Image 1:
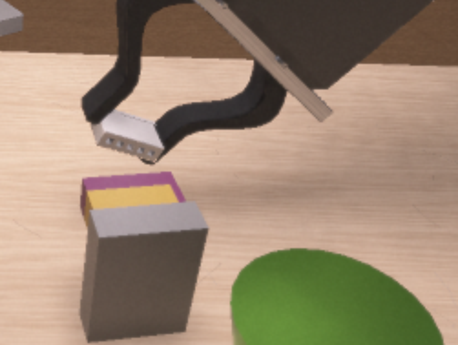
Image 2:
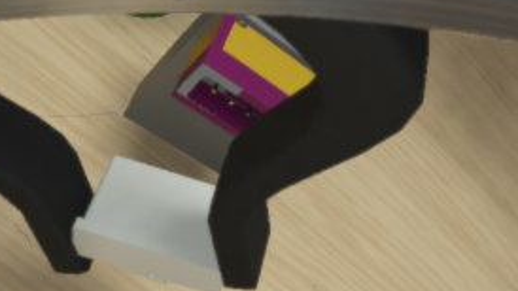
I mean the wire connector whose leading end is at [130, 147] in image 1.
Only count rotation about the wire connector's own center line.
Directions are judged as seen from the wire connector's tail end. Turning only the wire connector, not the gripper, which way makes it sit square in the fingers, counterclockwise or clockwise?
counterclockwise
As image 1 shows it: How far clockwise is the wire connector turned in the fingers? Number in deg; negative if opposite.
-20
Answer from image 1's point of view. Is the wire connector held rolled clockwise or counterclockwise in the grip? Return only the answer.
counterclockwise
